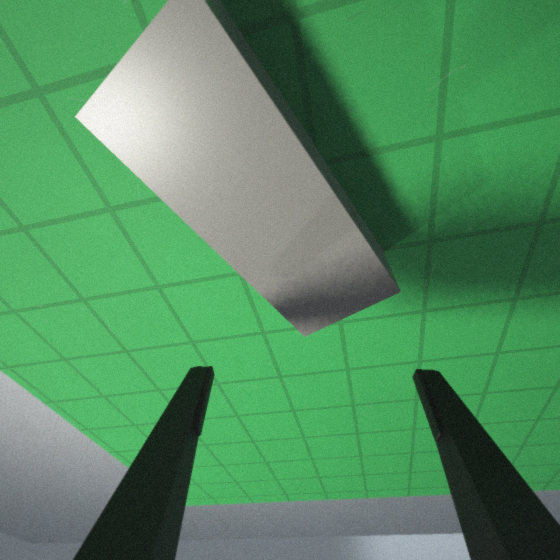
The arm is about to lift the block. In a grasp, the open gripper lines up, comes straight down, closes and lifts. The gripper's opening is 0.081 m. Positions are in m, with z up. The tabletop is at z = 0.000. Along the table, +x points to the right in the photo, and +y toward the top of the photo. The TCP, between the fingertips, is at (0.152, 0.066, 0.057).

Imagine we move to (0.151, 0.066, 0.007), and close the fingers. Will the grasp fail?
Yes
